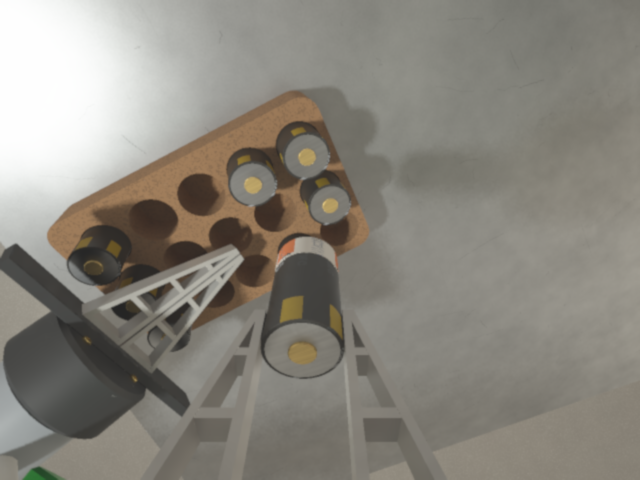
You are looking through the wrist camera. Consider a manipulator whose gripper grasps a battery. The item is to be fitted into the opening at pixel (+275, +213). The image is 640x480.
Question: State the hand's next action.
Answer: Tilt the battery's back end 12.5 deg right and 3.7 deg away from the camera, pivoting on its leading end. Move the battery 7.9 mm left and 13.0 mm away from the camera. Then slide it straight in.
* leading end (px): (307, 262)
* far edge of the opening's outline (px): (281, 231)
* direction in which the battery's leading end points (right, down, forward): [0.00, -0.49, 0.87]
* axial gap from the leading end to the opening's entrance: 81.2 mm
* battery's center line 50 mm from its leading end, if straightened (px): (338, 349)
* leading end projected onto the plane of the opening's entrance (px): (281, 191)
